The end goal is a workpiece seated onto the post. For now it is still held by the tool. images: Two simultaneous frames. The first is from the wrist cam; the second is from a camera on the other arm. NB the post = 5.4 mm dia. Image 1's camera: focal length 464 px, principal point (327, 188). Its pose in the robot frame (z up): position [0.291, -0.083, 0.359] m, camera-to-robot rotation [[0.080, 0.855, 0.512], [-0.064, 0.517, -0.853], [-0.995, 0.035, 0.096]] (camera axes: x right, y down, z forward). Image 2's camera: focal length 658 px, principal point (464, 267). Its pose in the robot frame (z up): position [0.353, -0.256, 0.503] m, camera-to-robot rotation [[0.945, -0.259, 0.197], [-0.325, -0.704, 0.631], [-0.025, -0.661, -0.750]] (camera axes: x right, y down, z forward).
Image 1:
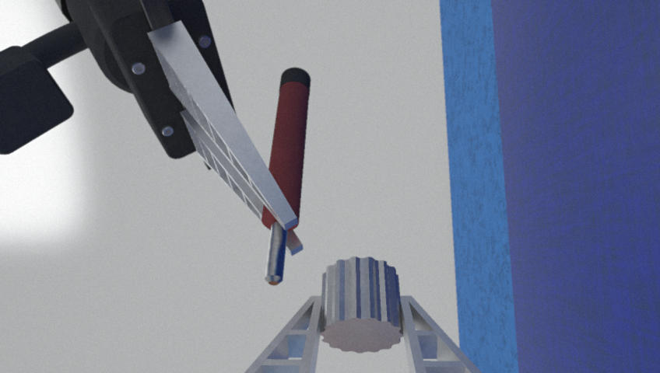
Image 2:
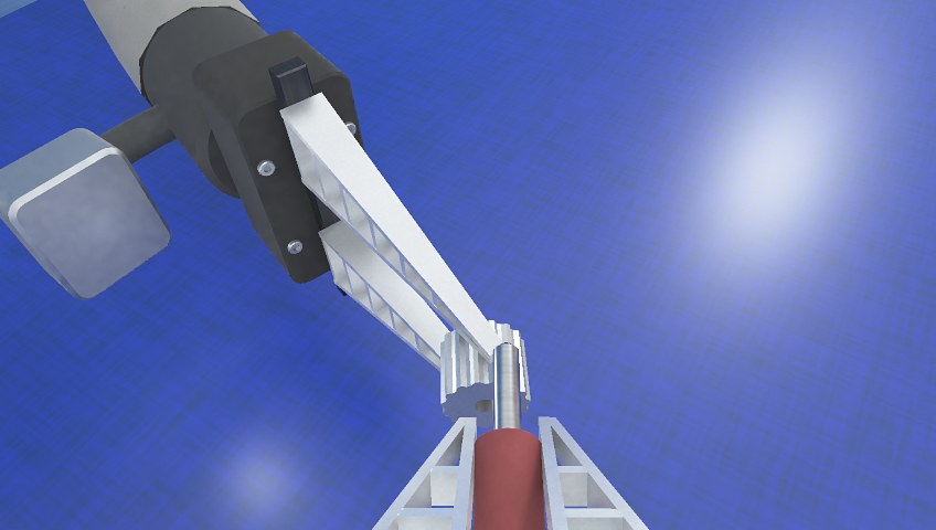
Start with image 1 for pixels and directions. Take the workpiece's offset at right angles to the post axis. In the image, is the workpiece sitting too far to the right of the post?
Yes

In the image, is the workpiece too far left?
No

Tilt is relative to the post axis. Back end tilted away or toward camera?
toward

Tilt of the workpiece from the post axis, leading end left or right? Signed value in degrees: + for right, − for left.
0

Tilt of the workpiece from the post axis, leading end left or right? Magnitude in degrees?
0 deg

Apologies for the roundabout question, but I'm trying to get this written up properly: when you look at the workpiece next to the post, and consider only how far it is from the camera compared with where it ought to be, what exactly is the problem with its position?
It's too close to the camera
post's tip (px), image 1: (273, 283)
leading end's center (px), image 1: (360, 277)
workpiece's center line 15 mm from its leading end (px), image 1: (361, 327)
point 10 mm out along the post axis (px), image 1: (269, 315)
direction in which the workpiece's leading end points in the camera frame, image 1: [0.03, -0.74, 0.67]
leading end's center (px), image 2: (485, 405)
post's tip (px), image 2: (505, 346)
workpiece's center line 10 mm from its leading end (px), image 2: (483, 370)
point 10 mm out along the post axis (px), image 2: (505, 308)
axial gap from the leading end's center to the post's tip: 0.8 mm
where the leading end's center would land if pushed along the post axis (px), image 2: (485, 408)
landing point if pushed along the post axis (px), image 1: (360, 274)
